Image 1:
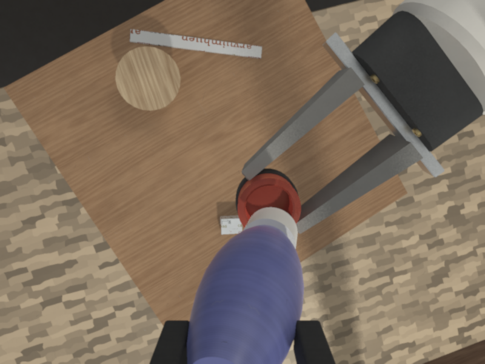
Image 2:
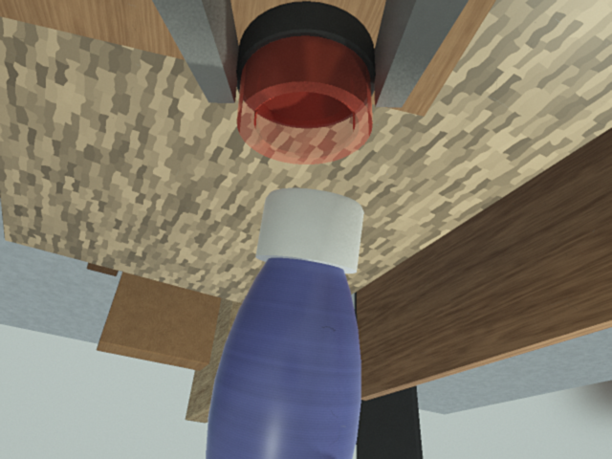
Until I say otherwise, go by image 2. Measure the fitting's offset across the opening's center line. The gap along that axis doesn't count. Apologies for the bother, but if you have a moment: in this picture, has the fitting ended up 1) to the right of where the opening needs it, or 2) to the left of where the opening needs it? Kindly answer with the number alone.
1
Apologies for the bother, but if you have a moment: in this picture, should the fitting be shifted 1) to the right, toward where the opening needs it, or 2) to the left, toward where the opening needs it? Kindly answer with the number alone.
2
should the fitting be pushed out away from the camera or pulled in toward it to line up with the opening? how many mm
pulled in toward the camera, 3 mm
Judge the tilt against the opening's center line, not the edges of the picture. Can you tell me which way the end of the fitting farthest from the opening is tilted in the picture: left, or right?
Left
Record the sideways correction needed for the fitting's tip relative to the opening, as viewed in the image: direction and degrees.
Left, 7°
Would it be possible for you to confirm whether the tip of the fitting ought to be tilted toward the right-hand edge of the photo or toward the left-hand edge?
It ought to be tilted toward the left-hand edge.
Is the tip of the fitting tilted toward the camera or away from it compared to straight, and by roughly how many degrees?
Toward the camera, 12°
